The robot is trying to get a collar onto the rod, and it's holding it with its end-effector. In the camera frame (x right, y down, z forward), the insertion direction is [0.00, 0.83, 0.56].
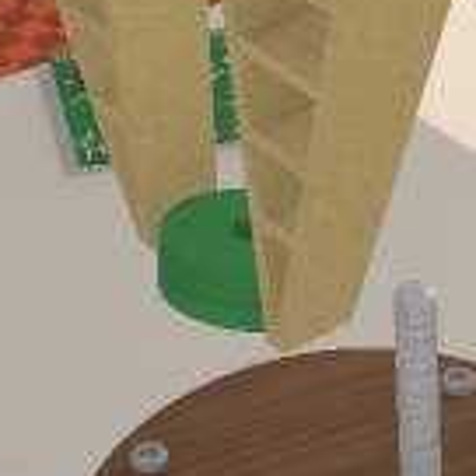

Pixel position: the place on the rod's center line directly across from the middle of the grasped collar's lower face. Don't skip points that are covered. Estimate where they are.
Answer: x=412, y=222
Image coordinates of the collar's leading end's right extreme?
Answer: x=353, y=288
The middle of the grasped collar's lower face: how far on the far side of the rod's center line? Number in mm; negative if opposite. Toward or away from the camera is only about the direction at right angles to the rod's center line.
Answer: -13
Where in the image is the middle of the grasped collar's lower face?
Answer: x=256, y=285
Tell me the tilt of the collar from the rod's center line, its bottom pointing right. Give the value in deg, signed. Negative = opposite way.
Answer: -7
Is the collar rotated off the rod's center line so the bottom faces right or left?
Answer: Left
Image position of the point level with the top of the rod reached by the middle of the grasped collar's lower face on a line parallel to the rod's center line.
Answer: x=261, y=350
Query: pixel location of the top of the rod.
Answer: x=414, y=286
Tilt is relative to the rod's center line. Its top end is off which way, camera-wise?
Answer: Away from the camera.
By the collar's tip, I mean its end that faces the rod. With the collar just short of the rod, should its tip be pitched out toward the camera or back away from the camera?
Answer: Back away from the camera
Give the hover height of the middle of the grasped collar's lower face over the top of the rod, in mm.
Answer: 12 mm
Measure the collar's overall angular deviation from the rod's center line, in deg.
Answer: 11°
